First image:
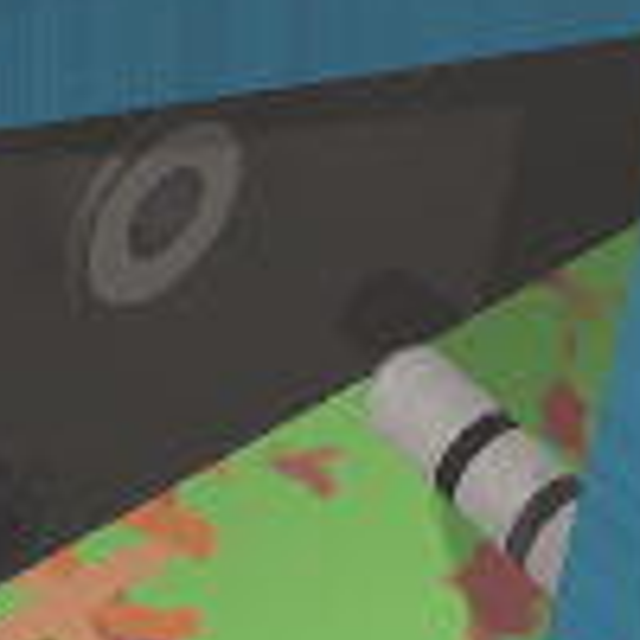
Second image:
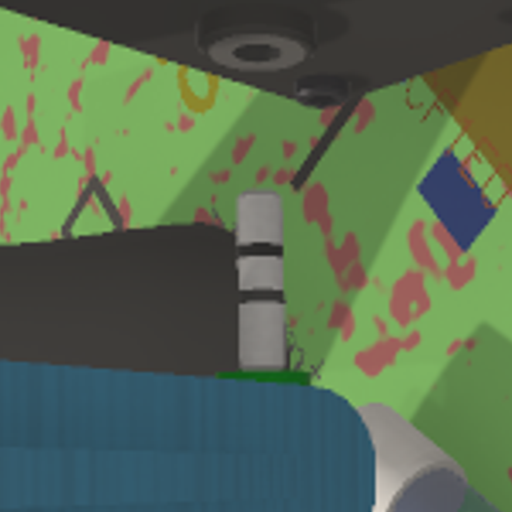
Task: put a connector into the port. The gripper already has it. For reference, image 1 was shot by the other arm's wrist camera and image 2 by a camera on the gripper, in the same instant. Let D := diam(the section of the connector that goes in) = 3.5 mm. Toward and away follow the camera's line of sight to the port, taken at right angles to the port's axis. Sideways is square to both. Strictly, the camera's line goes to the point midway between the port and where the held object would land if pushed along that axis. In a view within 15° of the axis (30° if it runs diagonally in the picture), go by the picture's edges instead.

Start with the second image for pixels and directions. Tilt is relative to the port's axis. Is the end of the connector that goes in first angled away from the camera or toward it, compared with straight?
toward
